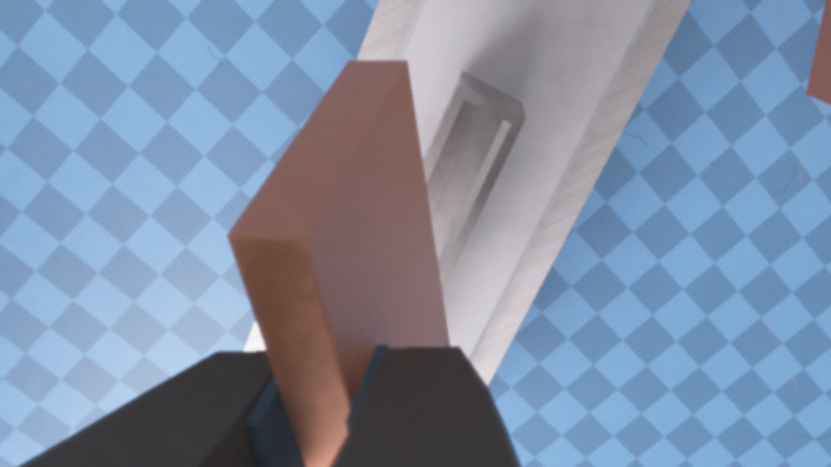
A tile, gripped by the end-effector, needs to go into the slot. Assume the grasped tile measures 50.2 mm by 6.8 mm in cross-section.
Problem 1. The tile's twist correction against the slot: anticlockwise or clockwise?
The twist correction is clockwise.
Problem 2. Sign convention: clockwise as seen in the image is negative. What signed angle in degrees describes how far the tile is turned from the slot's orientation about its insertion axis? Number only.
29.1
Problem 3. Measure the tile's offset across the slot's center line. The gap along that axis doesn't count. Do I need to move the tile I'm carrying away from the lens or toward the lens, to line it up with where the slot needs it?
I need to move it away from the lens.
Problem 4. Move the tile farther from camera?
Yes
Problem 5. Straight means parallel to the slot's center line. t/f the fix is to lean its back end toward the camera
true
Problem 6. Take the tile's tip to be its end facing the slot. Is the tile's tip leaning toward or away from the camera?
It's leaning toward the camera.
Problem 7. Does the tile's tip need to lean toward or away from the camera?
It needs to lean away from the camera.
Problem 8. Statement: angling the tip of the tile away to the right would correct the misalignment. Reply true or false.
false
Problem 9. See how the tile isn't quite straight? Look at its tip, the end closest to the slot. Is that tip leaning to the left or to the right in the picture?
Right
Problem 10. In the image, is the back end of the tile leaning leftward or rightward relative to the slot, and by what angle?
Leftward, 4.6°
